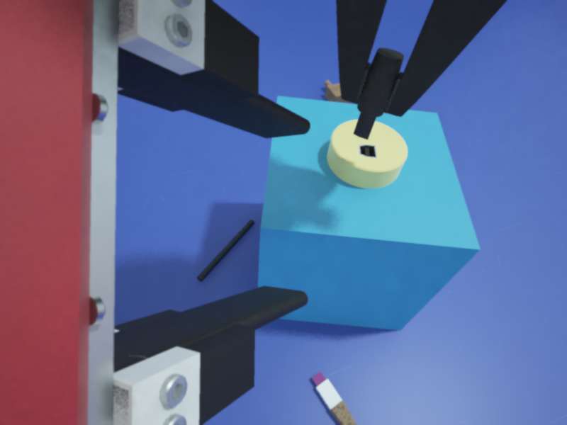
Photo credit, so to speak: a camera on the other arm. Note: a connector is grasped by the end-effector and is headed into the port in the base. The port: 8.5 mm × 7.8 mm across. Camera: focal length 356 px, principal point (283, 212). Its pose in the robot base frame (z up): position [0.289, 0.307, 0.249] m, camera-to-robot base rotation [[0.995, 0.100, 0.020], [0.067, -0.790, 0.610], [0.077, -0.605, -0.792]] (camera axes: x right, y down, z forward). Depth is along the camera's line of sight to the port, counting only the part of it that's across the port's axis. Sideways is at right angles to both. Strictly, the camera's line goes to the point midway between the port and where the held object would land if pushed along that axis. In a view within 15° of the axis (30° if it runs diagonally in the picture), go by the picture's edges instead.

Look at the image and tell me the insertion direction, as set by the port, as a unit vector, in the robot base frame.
[0.00, 0.00, -1.00]
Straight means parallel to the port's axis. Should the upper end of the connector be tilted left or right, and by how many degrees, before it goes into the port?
Left, 2 degrees
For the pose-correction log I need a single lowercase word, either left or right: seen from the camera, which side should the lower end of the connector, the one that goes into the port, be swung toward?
right
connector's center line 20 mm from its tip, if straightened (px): (373, 96)
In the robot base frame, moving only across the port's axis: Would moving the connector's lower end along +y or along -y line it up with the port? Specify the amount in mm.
+y, 9 mm
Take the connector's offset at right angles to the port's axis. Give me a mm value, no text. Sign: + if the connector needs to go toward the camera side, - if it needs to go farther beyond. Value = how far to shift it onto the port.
-11
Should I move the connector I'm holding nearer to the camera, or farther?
I should move it farther.
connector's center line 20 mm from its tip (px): (376, 93)
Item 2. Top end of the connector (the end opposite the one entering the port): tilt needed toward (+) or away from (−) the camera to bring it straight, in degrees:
9°
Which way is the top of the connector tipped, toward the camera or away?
away
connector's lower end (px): (361, 133)
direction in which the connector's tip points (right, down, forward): [-0.16, 0.70, 0.70]
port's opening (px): (367, 150)
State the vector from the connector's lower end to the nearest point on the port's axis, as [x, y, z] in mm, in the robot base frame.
[8.4, 9.0, 0.0]
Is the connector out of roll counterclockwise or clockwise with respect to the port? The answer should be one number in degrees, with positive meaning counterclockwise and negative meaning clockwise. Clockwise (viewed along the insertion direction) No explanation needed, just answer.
-16
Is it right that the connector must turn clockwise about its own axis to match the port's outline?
no
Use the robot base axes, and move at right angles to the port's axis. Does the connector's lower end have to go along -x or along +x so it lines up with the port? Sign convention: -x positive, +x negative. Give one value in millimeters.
-8
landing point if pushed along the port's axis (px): (352, 161)
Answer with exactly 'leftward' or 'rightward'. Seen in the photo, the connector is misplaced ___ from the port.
leftward
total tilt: 9°
